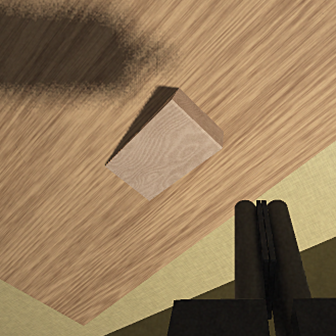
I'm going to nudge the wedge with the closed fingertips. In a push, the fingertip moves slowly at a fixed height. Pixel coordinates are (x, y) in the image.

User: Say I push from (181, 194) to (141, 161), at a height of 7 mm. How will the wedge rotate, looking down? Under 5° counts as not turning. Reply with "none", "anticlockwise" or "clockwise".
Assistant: clockwise
